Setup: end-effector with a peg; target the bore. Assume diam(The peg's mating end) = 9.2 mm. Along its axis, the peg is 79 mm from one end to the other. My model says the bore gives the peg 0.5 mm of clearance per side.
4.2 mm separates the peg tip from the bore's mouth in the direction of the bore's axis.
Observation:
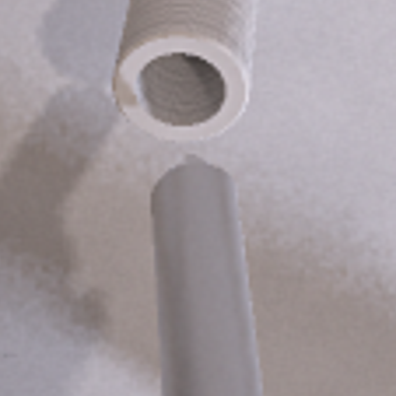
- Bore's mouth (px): (180,90)
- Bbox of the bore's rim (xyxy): [134, 52, 226, 126]
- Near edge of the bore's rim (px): (185,53)
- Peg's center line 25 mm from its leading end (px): (207,341)
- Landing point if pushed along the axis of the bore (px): (194,135)
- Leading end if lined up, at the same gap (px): (176,115)
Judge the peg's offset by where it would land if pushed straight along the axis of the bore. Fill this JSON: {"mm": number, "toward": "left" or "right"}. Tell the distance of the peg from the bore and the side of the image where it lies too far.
{"mm": 2.2, "toward": "right"}
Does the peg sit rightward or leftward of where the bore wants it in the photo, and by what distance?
Rightward, 2.2 mm
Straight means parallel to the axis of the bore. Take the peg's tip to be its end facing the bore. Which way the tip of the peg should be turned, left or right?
It should be turned to the right.
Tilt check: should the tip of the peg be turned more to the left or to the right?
right
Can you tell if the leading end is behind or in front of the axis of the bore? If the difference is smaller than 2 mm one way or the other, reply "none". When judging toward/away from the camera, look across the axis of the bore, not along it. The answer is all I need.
Behind
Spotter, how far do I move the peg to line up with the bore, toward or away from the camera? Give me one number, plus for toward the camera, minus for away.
+6.1 mm
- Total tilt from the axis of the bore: 9°
